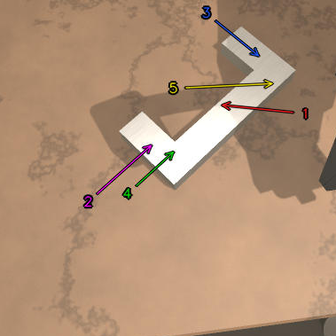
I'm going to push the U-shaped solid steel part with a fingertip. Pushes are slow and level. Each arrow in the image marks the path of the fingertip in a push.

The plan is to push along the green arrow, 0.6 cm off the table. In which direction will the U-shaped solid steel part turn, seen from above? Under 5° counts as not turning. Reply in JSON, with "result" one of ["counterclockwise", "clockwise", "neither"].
{"result": "neither"}
